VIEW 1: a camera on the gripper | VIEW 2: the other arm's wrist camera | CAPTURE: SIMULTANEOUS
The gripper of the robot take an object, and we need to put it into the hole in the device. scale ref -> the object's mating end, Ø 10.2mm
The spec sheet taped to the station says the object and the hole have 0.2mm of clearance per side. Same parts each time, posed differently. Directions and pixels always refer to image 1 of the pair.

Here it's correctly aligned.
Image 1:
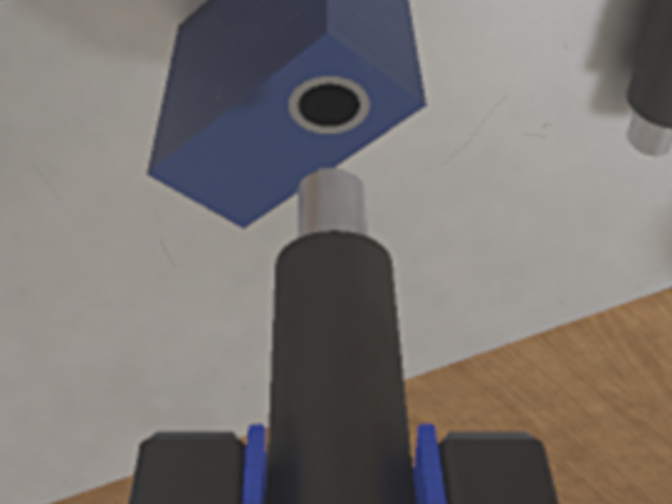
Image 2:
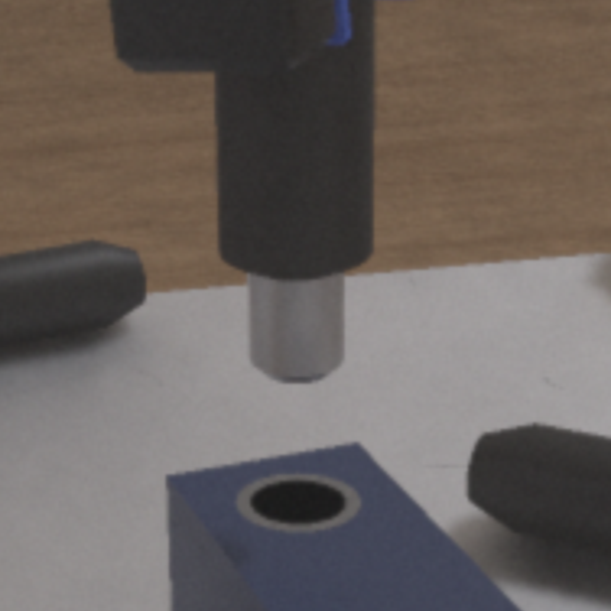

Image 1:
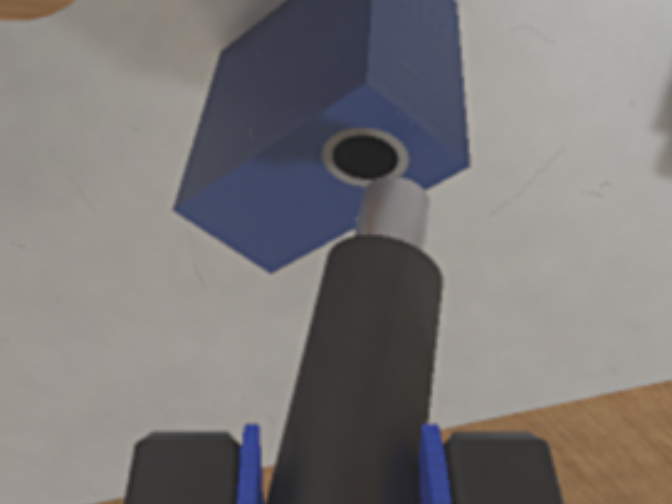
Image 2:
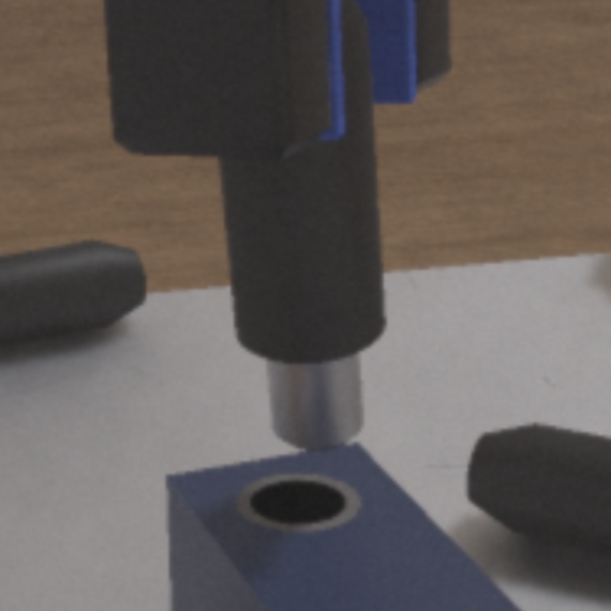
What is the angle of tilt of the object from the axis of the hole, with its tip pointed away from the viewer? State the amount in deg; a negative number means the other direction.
0.8
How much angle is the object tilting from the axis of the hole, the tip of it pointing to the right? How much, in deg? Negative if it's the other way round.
7.2

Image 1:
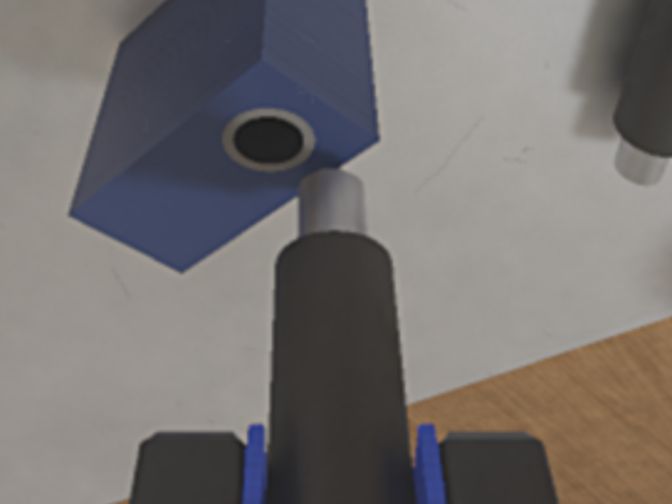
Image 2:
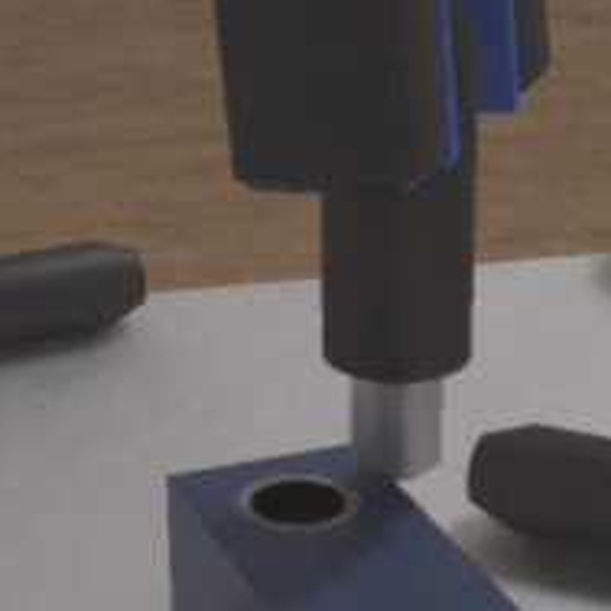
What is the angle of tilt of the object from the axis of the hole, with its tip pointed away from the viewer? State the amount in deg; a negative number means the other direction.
0.0
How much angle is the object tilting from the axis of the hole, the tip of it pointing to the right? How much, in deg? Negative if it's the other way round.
0.0
